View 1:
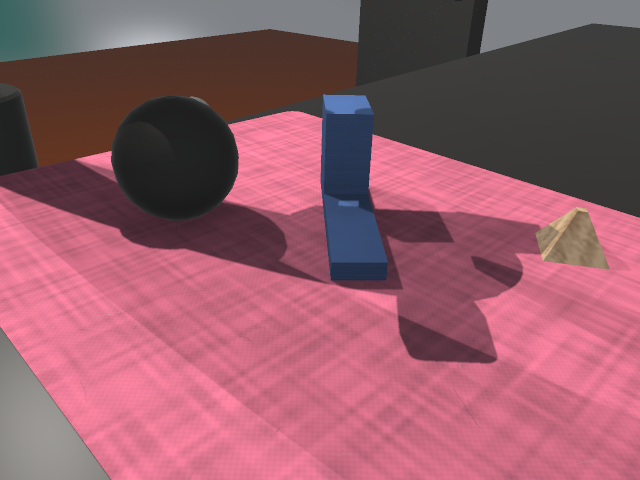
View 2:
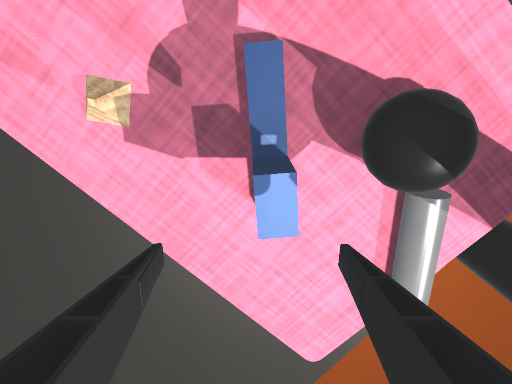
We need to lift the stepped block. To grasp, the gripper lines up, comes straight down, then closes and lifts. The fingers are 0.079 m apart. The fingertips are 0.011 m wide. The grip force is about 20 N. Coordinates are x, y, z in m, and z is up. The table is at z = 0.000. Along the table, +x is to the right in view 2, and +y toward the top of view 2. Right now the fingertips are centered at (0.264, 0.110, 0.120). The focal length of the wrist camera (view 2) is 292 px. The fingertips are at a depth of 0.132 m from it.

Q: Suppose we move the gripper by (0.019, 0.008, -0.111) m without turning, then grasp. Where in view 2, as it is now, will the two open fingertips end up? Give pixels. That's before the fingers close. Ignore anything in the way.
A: (226, 173) and (324, 174)

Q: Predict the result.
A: It's held firmly, and lifts cleanly.
